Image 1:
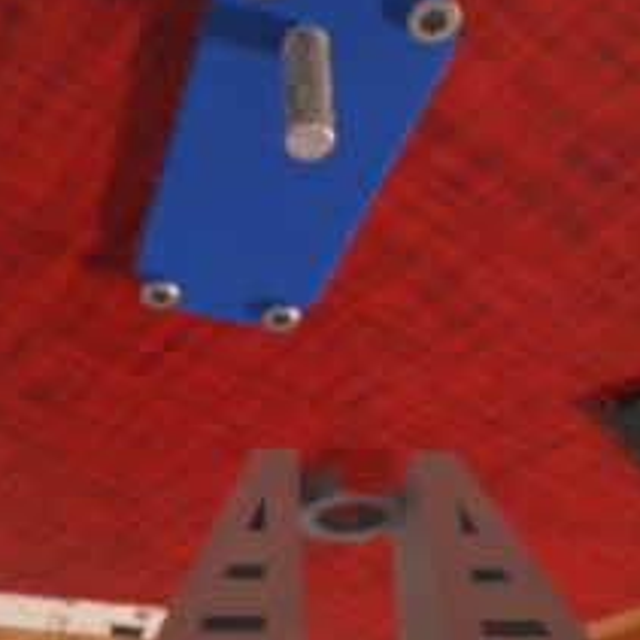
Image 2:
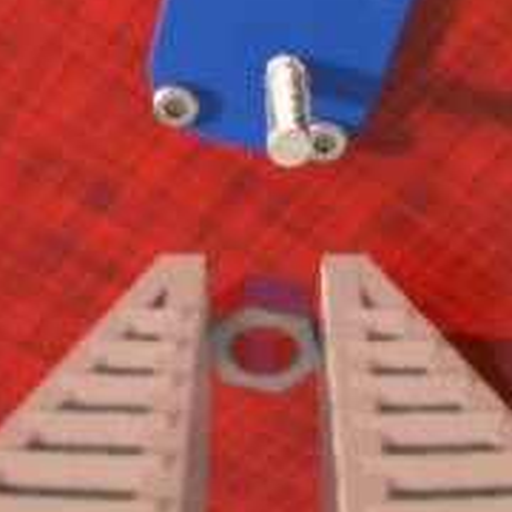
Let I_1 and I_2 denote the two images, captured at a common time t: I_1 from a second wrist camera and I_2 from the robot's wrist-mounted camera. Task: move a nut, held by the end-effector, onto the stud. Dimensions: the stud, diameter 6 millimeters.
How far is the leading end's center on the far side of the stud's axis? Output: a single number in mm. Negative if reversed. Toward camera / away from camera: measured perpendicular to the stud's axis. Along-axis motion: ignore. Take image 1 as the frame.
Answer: 7
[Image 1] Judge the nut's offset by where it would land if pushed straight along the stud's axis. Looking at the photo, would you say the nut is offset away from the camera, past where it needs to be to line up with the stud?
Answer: Yes
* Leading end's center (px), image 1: [346, 468]
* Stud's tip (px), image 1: [308, 142]
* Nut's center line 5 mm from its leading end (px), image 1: [350, 517]
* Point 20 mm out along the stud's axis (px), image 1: [313, 268]
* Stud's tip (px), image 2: [289, 148]
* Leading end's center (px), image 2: [265, 314]
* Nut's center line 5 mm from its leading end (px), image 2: [263, 350]
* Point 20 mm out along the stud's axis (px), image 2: [292, 245]
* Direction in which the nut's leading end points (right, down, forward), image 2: [0.03, -0.52, 0.86]
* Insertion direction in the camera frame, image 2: [0.00, -0.52, 0.85]
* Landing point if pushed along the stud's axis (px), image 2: [265, 100]
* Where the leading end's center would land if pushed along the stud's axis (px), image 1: [329, 186]
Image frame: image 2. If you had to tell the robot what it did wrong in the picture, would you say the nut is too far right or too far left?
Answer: I'd say it's too far left.
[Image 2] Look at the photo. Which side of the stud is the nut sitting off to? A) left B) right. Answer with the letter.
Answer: A
